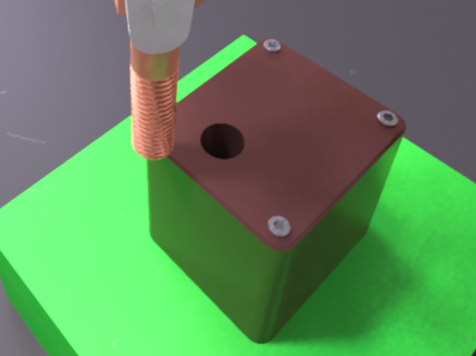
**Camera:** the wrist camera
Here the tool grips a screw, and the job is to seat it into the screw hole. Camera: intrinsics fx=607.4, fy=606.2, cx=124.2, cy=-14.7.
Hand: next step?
Move the screw 19.6 mm right and 8.6 mm away from the camera. Then push it straight in.

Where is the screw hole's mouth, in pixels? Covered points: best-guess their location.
(222, 140)

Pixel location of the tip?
(153, 142)

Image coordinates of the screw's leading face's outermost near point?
(151, 160)

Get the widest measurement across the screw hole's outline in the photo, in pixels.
45 px

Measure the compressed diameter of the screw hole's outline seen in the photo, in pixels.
36 px

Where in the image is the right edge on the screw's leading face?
(173, 144)

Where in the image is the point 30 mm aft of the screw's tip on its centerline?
(154, 70)

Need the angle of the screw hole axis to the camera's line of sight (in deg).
37.5 deg

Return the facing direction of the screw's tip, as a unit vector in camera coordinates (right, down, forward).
[0.02, 0.76, 0.65]

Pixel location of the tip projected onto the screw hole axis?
(224, 122)

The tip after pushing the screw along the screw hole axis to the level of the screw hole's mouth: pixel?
(153, 161)
